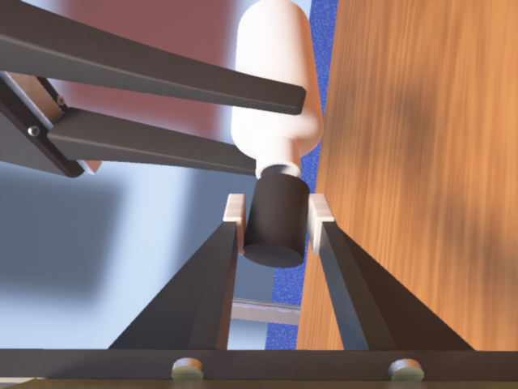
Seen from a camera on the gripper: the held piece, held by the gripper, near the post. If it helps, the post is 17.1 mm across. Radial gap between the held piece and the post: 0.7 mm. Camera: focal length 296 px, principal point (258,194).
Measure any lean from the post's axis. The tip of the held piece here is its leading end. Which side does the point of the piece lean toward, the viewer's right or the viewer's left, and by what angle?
The viewer's right, 9°
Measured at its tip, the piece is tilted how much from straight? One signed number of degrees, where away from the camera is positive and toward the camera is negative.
+3°
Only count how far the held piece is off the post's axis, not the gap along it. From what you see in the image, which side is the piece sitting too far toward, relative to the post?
The right
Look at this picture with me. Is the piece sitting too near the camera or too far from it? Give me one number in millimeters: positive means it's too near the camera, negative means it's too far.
-6 mm
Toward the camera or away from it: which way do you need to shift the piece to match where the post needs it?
Toward
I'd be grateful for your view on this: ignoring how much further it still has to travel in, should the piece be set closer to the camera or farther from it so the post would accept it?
closer
